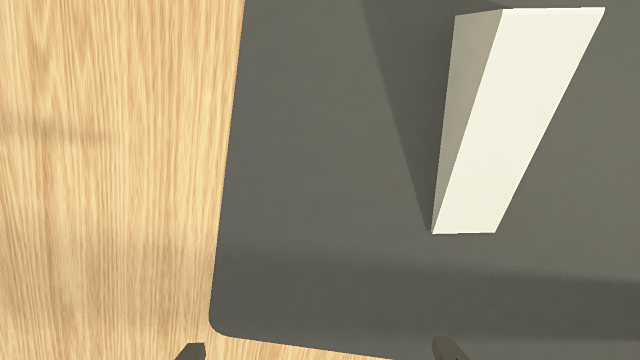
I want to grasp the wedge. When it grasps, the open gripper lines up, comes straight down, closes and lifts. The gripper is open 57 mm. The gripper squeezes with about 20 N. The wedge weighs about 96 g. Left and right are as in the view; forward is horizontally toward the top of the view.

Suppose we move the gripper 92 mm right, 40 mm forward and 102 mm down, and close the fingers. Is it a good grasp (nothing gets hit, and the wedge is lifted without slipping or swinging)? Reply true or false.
true

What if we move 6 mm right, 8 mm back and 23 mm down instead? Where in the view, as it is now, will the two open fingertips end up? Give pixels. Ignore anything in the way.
[246, 310] and [425, 305]

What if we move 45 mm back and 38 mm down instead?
[245, 356] and [389, 352]

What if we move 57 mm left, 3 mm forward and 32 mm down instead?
[54, 265] and [230, 261]

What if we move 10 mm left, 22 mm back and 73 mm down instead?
[231, 258] and [355, 255]

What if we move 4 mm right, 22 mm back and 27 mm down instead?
[245, 334] and [412, 329]

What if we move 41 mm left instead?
[39, 351] and [269, 344]
